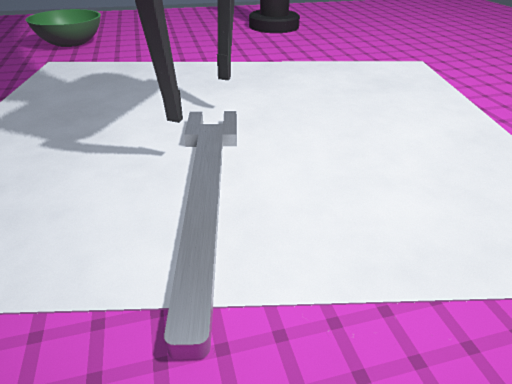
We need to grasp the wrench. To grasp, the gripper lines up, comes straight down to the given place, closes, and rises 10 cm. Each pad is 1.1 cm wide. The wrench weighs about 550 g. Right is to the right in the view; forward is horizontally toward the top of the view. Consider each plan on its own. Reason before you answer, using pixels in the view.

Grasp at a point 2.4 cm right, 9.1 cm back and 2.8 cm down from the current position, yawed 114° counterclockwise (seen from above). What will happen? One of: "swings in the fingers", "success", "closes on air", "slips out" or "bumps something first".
Open fingertips: [161, 184] and [283, 179]
Their height above the table: 0.6 cm
Way in: clear.
The fingers overlap it by 0.6 cm from their tips.
Width at the pads: 2.0 cm
Once gripped, the pads press on it head-on.
Weight: about 550 g
Center of mass: [206, 183], 0.0 cm horizontally from the middle of where it's gripped
The pads can hold that.
Answer: success

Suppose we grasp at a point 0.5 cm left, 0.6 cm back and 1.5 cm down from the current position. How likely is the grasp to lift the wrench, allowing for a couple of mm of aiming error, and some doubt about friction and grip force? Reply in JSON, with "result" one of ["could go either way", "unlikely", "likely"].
Open fingertips: [171, 138] and [217, 96]
Their height above the table: 2.0 cm
Way in: clear.
Between the pads: nothing. They close 0.8 cm short of it.
Answer: {"result": "unlikely"}
